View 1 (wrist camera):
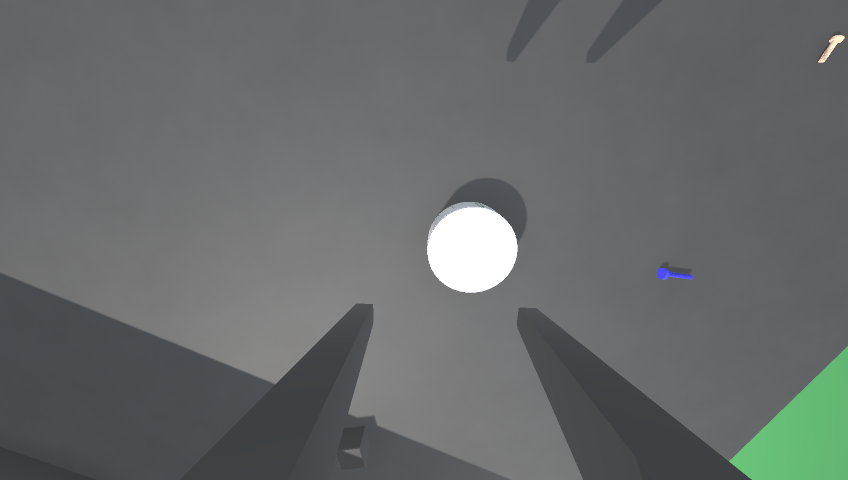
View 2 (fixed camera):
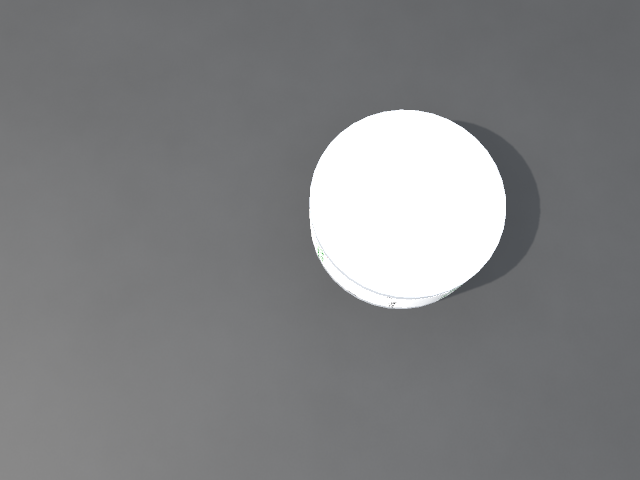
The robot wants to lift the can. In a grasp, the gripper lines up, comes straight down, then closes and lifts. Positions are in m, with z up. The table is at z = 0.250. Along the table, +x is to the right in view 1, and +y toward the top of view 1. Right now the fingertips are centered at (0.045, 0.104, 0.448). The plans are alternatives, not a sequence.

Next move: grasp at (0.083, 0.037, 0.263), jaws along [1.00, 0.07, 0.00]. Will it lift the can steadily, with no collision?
No

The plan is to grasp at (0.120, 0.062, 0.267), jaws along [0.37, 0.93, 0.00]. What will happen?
A finger catches its edge, and pushes it aside.

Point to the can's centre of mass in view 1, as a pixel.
(469, 246)

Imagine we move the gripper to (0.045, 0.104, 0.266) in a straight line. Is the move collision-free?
No.
